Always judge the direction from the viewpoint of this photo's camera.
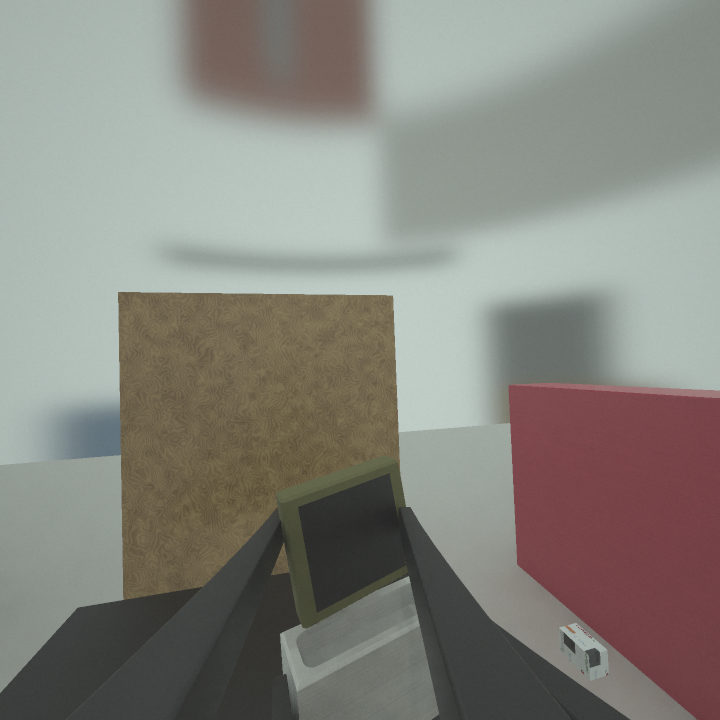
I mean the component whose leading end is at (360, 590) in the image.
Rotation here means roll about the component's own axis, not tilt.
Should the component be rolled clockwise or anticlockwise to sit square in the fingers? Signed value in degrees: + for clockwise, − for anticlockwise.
26
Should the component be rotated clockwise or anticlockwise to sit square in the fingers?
Clockwise
